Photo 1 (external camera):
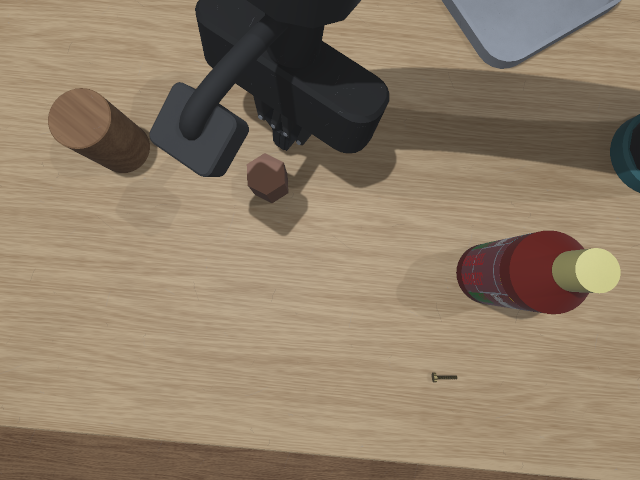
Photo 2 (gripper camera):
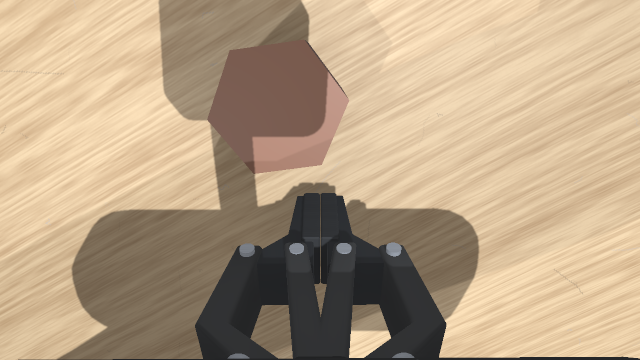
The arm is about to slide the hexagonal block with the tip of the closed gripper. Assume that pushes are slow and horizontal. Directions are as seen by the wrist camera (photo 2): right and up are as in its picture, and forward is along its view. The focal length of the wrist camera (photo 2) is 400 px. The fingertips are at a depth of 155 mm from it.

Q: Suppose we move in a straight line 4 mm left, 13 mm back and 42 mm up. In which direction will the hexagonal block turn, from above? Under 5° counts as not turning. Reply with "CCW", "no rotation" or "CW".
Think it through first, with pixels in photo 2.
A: The push goes from [320, 215] to [310, 101].
In photo 2, it goes mostly up.
The center of mass is at [283, 101].
The push's line passes right of the center of mass.
Pushing up, right of the center of mass, turns it counterclockwise.
Answer: CCW

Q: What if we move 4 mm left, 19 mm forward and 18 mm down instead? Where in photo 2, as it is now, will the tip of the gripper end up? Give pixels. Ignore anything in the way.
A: [311, 252]

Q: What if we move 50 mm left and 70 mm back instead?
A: [87, 244]
